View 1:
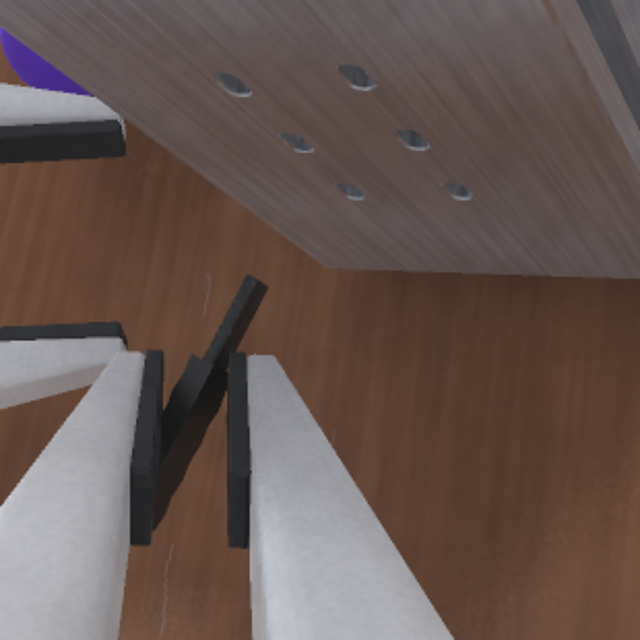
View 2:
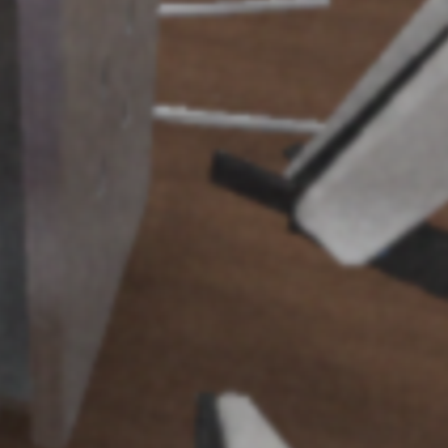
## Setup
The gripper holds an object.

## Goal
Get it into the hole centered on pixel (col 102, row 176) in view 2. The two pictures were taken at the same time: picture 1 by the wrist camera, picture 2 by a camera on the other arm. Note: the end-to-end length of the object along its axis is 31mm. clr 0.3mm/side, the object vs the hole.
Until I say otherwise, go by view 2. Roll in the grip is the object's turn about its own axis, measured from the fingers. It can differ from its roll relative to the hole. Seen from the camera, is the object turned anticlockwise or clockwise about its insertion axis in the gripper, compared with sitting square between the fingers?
Anticlockwise
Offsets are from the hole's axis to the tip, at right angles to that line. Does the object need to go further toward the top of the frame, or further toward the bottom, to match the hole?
Further toward the bottom
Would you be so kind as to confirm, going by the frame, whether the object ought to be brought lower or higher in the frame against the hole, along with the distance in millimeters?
Lower, 3.8 mm
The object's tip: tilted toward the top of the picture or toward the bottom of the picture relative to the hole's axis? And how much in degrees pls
13 degrees up
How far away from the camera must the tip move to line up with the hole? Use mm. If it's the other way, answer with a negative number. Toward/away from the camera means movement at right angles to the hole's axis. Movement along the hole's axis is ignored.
10.6
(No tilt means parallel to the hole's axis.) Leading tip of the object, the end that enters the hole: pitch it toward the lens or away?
Toward the lens
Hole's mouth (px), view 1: (349, 191)
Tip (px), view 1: (257, 280)
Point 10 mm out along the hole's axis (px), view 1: (338, 267)
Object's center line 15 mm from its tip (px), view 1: (198, 394)
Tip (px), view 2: (213, 165)
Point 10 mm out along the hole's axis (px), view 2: (177, 190)
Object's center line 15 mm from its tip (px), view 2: (327, 214)
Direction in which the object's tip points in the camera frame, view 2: [-0.81, -0.39, 0.43]
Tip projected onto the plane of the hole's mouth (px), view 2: (93, 144)
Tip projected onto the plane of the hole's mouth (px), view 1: (277, 163)
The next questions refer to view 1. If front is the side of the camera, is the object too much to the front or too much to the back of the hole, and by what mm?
Too much to the front, 6.3 mm.
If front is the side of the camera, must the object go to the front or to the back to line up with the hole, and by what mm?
To the back, 6.3 mm.
